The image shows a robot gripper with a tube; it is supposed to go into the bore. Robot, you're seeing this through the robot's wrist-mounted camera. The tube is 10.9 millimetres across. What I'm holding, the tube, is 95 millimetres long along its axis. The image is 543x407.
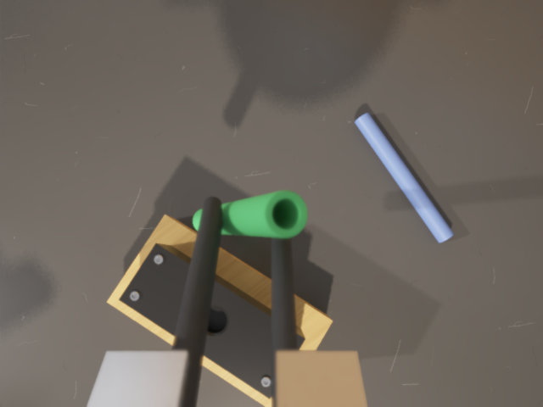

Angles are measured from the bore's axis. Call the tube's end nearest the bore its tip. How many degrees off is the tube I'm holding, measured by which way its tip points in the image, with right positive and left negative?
-19.9°
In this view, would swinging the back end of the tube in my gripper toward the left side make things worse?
No
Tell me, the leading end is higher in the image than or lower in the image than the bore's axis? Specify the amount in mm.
higher, 44.2 mm
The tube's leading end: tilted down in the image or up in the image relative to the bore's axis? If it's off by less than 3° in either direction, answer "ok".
up
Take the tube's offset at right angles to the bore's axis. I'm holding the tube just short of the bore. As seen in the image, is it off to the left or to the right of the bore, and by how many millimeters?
To the left, 3.1 mm
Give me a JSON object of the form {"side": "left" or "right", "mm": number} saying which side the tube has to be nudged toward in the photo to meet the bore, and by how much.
{"side": "right", "mm": 3.1}
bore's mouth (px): (214, 320)
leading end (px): (205, 220)
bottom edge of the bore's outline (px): (213, 333)
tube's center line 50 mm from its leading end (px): (235, 218)
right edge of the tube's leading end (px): (217, 220)
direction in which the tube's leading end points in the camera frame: [-0.34, 0.05, 0.94]
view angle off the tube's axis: 11.1°
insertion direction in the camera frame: [0.00, 0.13, 0.99]
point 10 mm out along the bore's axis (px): (211, 324)
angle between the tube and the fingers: 43.7°
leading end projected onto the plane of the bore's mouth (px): (209, 223)
